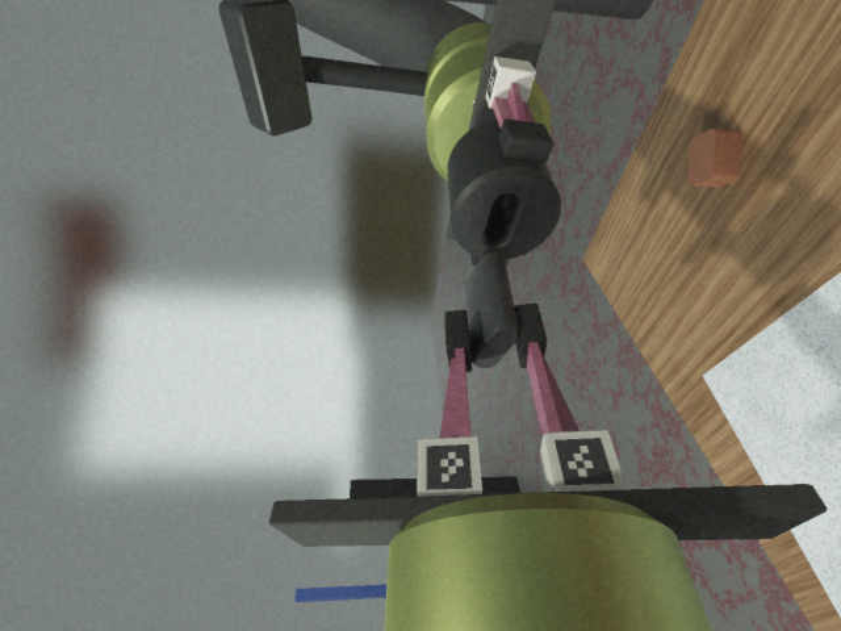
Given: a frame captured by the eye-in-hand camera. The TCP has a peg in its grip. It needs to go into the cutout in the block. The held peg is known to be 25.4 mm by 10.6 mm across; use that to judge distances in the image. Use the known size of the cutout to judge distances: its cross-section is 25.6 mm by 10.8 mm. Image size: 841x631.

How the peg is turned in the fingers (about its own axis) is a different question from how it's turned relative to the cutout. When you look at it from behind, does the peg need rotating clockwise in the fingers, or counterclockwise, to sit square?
counterclockwise
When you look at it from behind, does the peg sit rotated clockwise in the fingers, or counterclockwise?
clockwise
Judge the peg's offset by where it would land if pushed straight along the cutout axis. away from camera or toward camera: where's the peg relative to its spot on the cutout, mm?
away from camera, 16.8 mm
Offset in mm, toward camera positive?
-16.8 mm
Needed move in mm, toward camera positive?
16.8 mm
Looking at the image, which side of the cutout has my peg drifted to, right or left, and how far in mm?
Left, 10.9 mm
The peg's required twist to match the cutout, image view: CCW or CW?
CCW
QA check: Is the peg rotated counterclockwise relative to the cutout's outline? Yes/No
No
